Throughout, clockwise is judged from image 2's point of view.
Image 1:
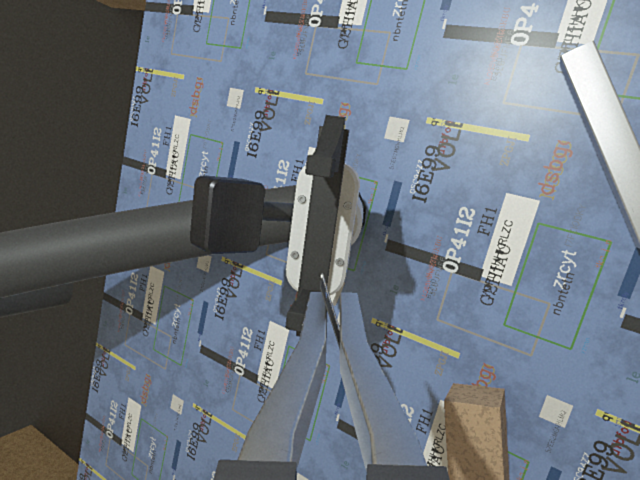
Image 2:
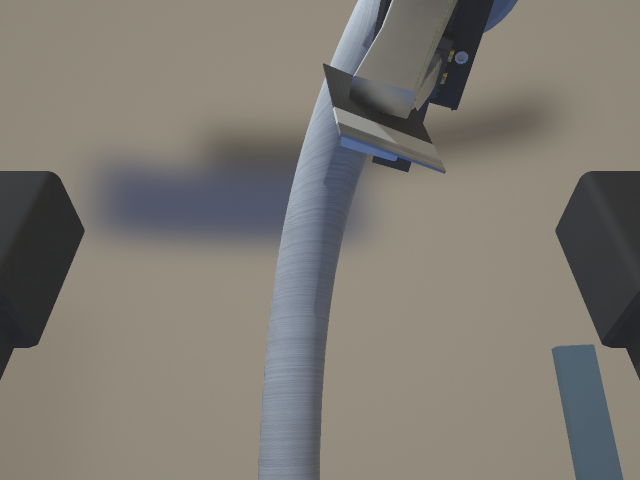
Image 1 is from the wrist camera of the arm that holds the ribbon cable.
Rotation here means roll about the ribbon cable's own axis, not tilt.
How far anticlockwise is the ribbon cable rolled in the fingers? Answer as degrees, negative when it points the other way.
-18
